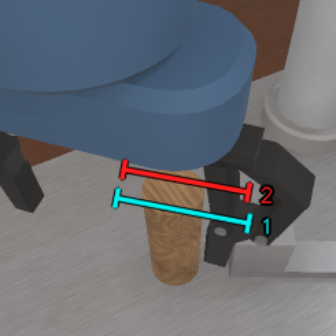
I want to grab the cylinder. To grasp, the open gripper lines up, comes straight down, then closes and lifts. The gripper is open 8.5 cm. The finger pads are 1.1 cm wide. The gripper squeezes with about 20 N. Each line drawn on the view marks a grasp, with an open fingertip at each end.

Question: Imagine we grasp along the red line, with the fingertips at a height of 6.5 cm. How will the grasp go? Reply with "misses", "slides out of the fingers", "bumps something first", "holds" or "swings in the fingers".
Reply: misses
